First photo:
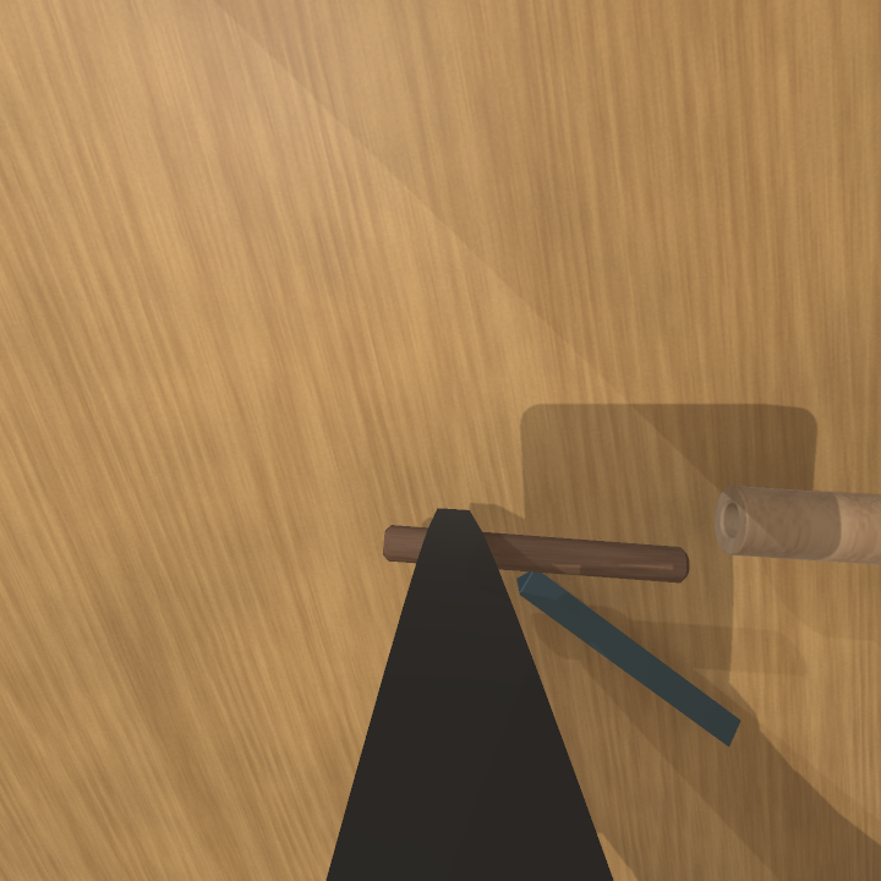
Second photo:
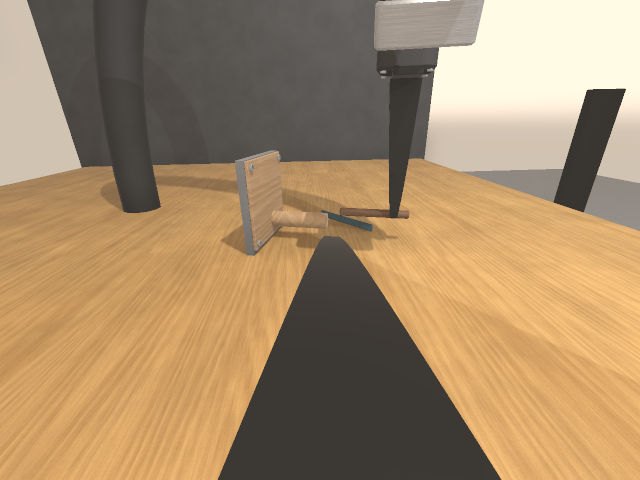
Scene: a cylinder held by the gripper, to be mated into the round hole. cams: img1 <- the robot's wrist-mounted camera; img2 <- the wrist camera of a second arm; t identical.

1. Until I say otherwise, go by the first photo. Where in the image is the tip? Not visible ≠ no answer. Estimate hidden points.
(684, 565)

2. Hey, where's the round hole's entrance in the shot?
(729, 520)

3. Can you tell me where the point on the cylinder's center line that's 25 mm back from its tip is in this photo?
(578, 557)

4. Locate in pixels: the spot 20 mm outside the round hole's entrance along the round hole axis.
(647, 514)

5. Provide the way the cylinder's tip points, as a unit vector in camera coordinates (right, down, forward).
[1.00, 0.08, 0.02]

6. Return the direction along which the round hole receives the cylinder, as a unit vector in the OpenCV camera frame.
[1.00, 0.06, 0.01]

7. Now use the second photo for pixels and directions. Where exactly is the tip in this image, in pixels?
(340, 211)

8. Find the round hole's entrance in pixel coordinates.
(326, 220)

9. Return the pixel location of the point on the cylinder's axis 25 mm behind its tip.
(363, 212)

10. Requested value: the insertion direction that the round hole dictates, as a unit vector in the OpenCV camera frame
[-0.98, -0.06, 0.19]

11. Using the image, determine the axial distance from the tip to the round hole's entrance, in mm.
12.6

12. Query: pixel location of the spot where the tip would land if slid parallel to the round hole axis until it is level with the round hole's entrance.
(328, 210)

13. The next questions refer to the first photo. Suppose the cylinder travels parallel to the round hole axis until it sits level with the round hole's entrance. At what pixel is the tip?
(737, 568)

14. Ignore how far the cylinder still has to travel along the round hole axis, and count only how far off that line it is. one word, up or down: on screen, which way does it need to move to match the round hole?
up

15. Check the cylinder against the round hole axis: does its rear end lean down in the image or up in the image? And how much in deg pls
1° up

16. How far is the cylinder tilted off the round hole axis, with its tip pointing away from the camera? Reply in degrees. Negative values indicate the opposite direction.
0

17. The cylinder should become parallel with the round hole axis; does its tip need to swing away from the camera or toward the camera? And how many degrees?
0°

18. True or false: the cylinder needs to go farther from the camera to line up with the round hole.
True
